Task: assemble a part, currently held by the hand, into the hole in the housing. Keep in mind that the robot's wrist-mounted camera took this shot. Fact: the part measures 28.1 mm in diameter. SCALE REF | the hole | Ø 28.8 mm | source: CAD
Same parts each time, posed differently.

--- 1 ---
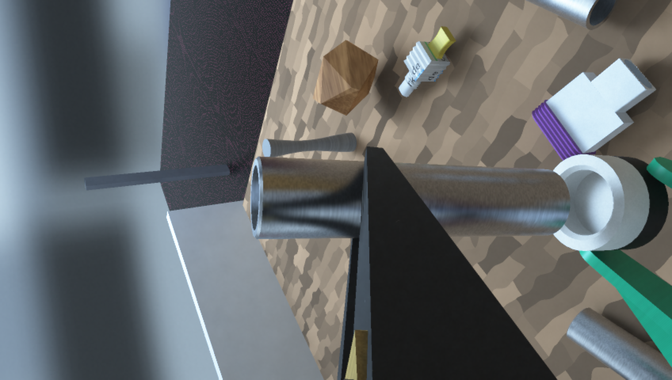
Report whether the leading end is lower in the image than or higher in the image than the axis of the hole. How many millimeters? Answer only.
lower, 0.1 mm

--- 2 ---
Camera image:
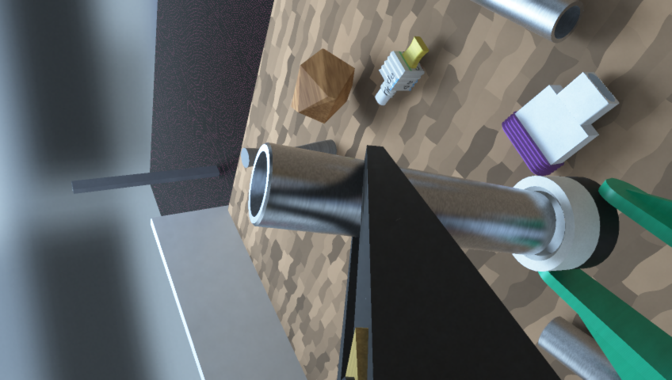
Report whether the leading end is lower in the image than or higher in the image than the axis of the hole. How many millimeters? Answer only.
higher, 0.2 mm
